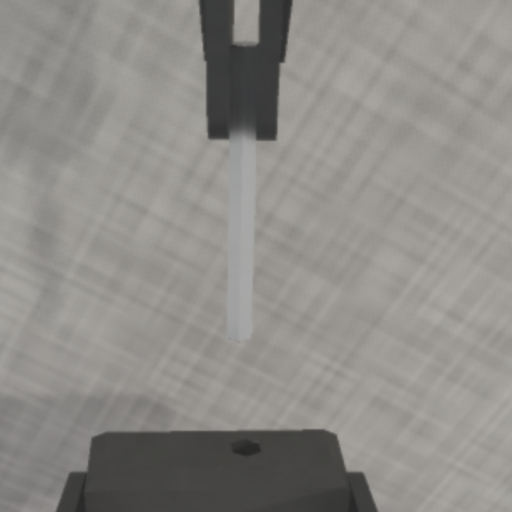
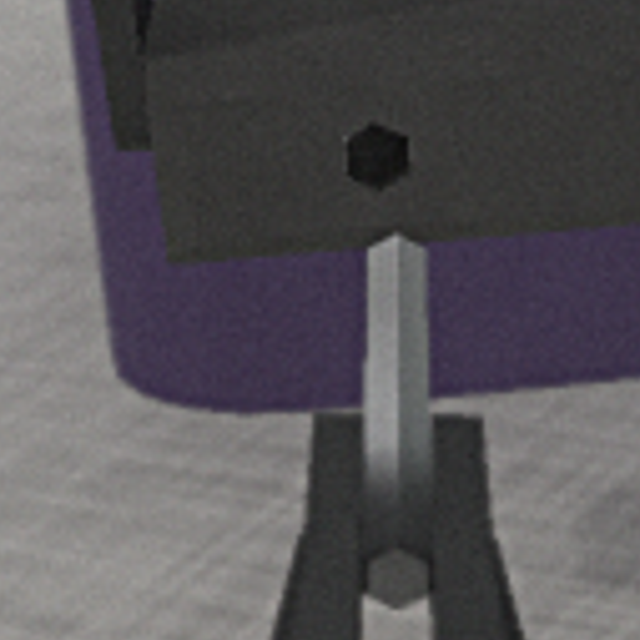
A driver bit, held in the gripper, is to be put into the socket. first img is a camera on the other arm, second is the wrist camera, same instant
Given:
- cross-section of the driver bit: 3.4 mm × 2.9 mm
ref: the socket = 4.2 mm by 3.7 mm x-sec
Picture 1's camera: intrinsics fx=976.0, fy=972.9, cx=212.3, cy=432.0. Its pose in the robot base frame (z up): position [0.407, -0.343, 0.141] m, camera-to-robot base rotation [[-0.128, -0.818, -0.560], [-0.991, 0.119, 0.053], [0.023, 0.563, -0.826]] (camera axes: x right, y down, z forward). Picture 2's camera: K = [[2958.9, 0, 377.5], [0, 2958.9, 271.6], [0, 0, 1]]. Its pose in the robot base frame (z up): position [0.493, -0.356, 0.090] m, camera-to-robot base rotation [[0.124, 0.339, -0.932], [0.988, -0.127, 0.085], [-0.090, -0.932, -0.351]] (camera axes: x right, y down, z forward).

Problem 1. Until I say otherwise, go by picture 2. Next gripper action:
Roll the driver bit 5.9° anticlockwise, as seen from its back end. Shift the driver bit 1.1 mm to the left. Then push it straight in.
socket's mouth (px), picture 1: [245, 447]
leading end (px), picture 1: [239, 336]
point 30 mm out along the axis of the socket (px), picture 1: [251, 226]
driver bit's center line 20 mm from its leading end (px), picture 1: [242, 173]
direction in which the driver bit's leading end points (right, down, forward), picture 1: [0.00, 0.85, 0.53]
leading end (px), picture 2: [397, 262]
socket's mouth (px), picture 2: [377, 158]
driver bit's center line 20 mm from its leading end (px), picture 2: [397, 433]
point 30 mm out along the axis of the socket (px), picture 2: [373, 383]
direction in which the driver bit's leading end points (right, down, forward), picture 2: [0.01, -0.39, 0.92]
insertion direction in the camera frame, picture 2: [0.01, -0.39, 0.92]
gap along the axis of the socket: 16.1 mm
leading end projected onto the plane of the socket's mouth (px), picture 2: [396, 152]
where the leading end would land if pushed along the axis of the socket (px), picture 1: [236, 448]
